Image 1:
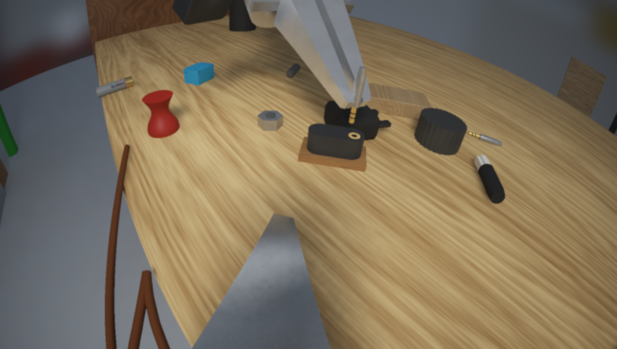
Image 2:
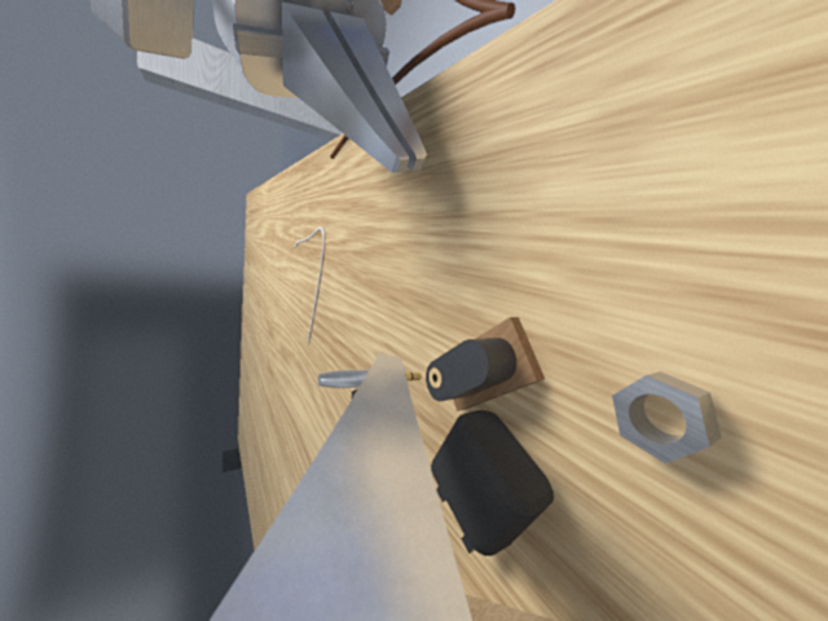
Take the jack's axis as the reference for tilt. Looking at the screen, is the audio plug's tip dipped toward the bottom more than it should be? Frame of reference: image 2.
Yes

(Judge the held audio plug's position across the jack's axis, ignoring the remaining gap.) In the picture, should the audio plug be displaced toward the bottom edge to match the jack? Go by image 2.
Yes

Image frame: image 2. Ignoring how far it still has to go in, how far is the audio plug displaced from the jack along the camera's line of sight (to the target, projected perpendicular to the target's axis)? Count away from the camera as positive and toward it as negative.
-3.7 mm

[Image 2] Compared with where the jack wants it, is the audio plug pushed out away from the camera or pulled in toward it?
Pulled in

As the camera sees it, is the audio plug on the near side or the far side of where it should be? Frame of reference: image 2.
the near side

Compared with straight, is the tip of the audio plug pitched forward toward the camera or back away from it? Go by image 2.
The tip is pitched forward toward the camera.

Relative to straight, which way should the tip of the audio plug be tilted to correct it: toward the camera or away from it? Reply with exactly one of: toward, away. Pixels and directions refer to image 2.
away

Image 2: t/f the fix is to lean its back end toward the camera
true
